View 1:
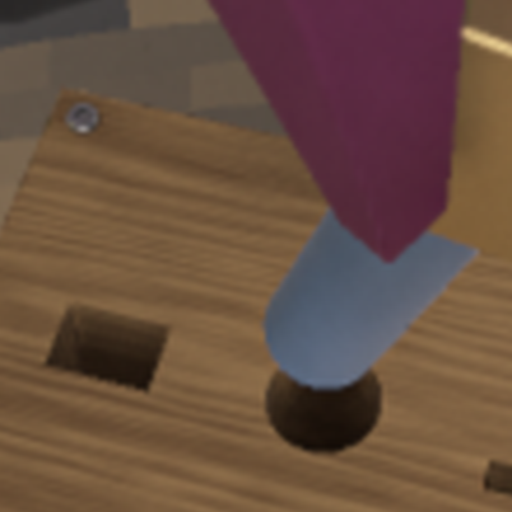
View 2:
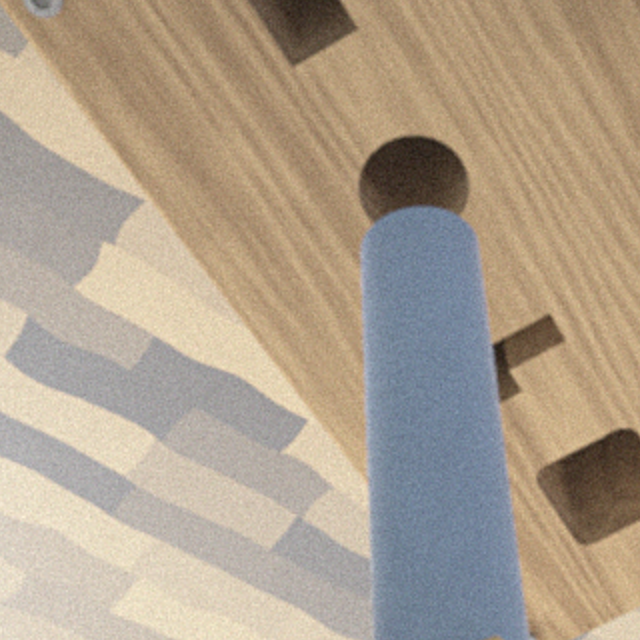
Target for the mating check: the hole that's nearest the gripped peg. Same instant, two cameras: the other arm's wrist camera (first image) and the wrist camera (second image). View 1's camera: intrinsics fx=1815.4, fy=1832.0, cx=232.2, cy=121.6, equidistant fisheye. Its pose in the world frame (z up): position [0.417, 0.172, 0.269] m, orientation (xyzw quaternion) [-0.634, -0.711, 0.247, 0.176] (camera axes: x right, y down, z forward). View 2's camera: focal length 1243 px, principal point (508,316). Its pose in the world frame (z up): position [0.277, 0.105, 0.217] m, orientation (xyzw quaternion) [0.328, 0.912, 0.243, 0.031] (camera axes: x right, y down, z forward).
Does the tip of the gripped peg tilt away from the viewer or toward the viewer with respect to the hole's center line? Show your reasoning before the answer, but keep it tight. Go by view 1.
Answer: Tip at (320,333)
50 mm back along its center line: (430,192)
If it were straight, that would be at (308,85)
The difference has a component of 97.5 px toward the viewer
At about 8.64 px/mm, that's 97.5 / 8.64 = 11.3 mm
Its back end leans asin(11.3 / 50) = 13° that way, so its tip points away from the viewer
=> away
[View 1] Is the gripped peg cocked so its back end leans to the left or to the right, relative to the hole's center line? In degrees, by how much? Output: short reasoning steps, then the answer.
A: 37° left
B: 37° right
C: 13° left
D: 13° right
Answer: Tip at (320,333)
50 mm back along its center line: (430,192)
If it were straight, that would be at (308,85)
The difference has a component of 114.9 px to the right
At about 10.38 px/mm, that's 114.9 / 10.38 = 11.1 mm
Its back end leans asin(11.1 / 50) = 13° that way, so its tip points to the left
=> D
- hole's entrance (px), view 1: (323,399)
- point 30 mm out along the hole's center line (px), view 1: (318,282)
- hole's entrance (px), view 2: (414,188)
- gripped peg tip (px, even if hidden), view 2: (419,241)
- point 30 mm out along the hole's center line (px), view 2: (423,285)
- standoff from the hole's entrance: 17.8 mm
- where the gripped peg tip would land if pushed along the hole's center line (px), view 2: (414,187)
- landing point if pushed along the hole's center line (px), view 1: (323,399)
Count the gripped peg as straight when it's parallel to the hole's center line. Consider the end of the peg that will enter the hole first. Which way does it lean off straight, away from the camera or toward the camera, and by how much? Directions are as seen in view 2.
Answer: Toward the camera, 18°
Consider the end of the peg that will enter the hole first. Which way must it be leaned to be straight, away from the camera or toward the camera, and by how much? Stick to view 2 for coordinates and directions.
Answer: Away from the camera, 18°
